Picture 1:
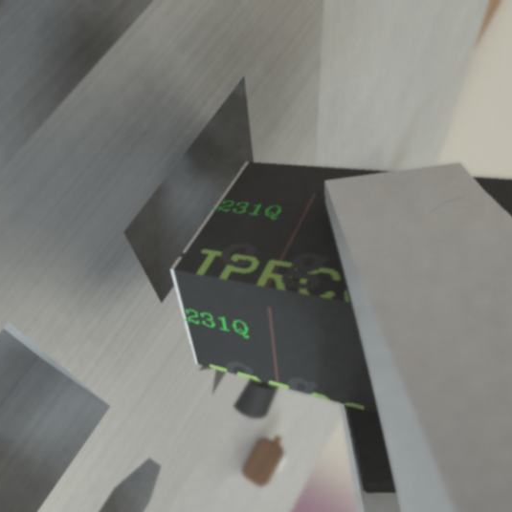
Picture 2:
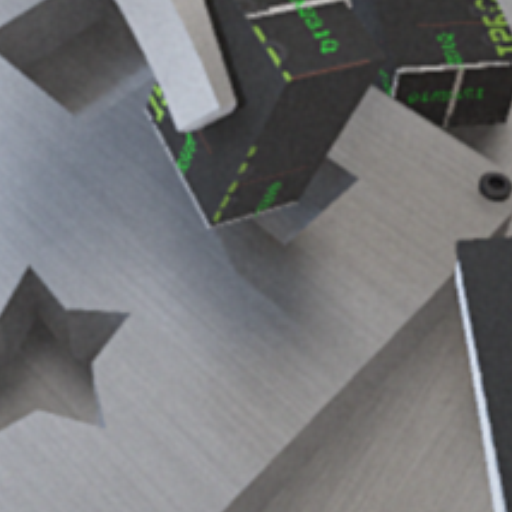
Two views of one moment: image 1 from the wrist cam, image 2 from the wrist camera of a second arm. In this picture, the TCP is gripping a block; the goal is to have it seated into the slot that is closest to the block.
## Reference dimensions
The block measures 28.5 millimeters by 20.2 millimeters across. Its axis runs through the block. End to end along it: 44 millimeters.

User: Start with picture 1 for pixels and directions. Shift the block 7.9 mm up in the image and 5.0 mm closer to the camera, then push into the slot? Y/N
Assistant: No. Tilt the block's tail end 15° down in the image, pivoting on its tip. Twist it 18° counterclockwise, as seen from its tail end. Then make that move, and guide it straight in.
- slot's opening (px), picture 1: [200, 196]
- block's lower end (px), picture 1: [220, 259]
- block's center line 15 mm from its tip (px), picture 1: [311, 274]
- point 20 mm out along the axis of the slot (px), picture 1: [316, 246]
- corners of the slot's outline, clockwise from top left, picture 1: [244, 75], [254, 171], [161, 303], [123, 232]
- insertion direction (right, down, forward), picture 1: [-0.80, -0.42, 0.44]
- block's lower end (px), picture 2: [219, 156]
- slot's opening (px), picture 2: [263, 166]
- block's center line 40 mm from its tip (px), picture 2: [287, 20]
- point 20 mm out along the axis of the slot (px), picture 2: [269, 99]
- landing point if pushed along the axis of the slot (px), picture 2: [218, 174]
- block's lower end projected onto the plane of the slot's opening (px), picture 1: [191, 245]
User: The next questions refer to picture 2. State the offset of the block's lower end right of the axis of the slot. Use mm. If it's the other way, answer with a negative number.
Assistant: -8.8
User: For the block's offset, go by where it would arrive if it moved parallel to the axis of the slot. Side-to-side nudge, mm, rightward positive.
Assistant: 8.8 mm
